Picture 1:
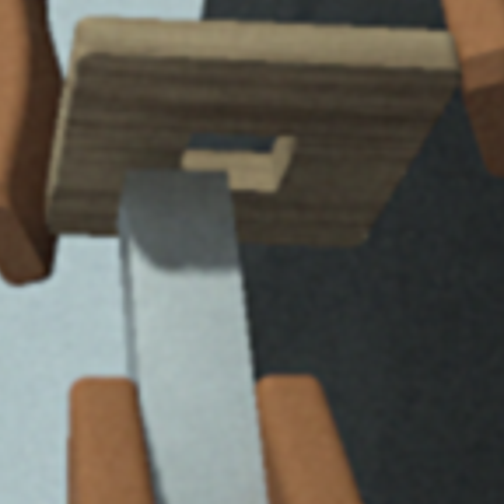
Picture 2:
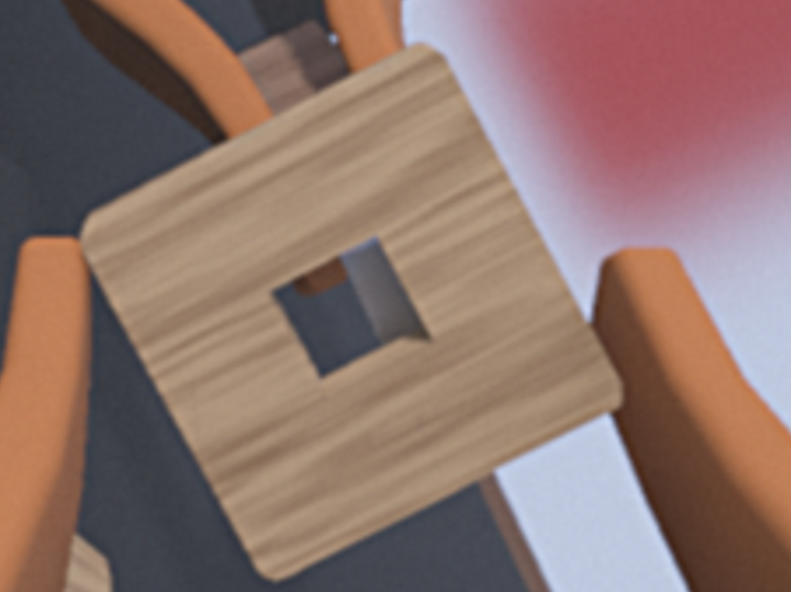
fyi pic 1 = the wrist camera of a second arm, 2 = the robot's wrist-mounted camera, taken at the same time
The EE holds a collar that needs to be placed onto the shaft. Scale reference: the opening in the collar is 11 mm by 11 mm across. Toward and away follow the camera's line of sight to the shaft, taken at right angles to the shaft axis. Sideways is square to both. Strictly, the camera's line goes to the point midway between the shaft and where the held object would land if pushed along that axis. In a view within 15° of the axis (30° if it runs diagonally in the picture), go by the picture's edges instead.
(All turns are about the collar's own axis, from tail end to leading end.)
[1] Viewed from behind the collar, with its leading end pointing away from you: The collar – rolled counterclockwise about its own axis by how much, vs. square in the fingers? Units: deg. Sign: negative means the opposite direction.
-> 29
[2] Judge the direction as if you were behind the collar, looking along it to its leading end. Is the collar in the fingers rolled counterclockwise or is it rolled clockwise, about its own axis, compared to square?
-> Counterclockwise
